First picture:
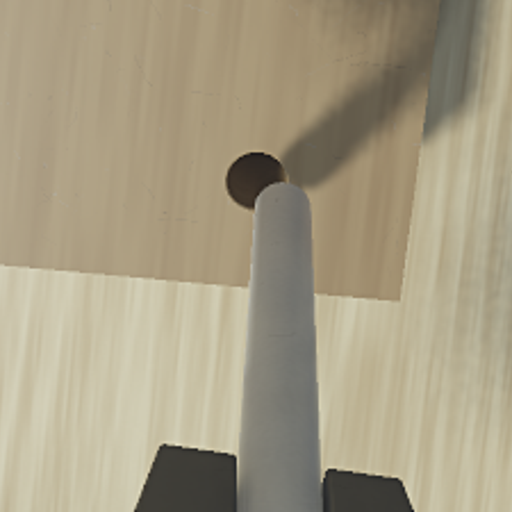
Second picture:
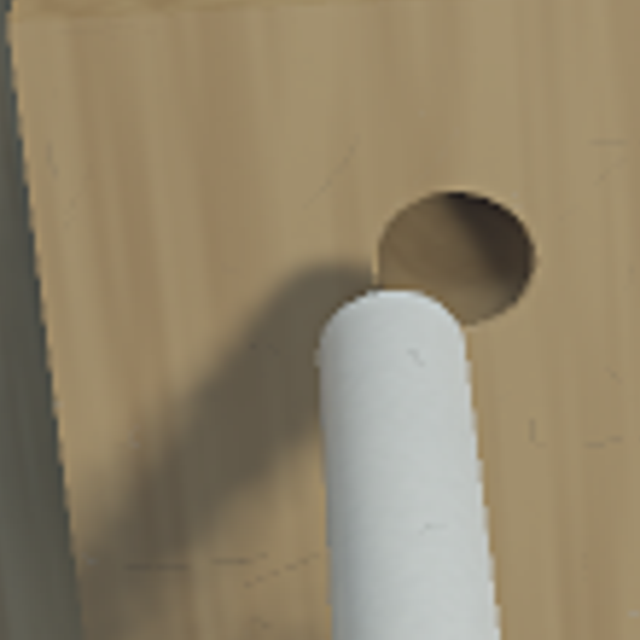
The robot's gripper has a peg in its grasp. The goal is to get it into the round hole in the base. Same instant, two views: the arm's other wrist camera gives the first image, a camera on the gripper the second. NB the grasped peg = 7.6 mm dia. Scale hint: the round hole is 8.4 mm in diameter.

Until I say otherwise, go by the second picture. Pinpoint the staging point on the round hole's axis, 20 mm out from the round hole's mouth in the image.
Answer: (458, 481)

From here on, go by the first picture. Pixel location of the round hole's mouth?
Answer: (256, 181)

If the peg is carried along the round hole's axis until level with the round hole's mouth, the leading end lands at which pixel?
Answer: (279, 184)

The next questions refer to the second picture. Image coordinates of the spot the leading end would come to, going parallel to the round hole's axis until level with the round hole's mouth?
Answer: (393, 263)

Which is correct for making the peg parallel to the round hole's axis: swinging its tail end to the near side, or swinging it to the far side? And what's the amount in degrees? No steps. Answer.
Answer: Near side, 0.6°

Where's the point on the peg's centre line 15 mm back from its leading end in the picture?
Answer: (406, 531)

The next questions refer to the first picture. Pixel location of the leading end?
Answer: (282, 209)

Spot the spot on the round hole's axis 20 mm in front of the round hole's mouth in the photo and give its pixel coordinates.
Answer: (261, 242)

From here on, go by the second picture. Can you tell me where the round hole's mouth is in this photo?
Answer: (454, 262)

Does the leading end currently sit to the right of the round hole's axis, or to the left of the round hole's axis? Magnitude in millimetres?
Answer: Left, 3.3 mm

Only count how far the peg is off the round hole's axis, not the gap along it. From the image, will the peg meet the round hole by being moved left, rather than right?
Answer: No

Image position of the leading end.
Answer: (391, 353)

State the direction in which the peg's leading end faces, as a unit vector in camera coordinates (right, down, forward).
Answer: [-0.06, -0.39, 0.92]

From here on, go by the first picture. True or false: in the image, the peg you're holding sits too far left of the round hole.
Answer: False

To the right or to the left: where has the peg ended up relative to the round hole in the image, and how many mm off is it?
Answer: To the right, 3.2 mm
